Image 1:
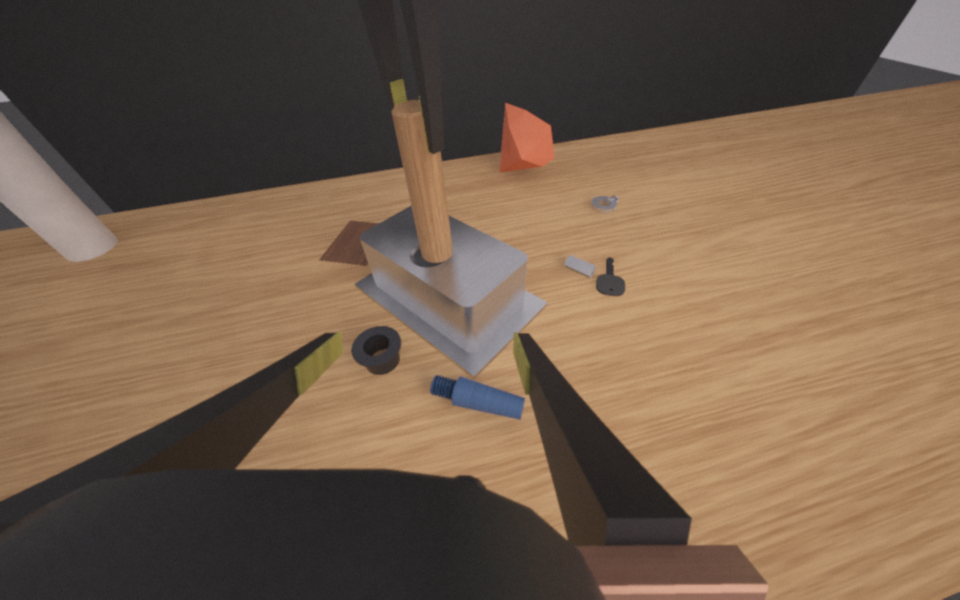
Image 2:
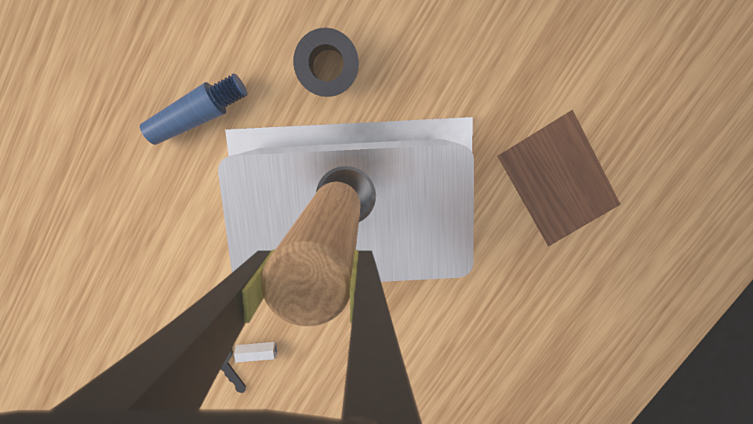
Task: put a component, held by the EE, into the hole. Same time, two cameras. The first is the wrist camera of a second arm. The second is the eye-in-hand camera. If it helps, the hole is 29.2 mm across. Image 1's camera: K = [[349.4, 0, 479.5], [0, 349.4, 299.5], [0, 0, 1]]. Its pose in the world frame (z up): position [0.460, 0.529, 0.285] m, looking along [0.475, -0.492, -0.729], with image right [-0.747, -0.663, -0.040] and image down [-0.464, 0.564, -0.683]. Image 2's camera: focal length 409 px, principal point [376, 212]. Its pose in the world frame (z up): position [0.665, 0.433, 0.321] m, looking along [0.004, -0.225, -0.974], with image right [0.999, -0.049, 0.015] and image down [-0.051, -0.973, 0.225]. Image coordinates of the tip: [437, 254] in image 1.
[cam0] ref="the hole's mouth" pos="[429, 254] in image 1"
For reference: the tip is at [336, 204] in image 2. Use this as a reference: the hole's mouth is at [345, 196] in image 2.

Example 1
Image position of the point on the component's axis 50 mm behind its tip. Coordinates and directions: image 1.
[428, 200]
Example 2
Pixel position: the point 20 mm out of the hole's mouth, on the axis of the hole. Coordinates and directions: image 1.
[425, 234]
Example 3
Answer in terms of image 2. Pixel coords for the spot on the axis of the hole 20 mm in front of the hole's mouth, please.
[343, 203]
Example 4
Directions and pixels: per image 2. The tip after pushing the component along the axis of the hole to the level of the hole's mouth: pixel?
[336, 204]
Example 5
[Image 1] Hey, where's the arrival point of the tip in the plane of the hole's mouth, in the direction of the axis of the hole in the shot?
[437, 254]
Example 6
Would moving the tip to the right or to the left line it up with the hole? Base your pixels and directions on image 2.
right
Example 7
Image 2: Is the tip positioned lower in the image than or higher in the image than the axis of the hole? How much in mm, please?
lower, 5 mm
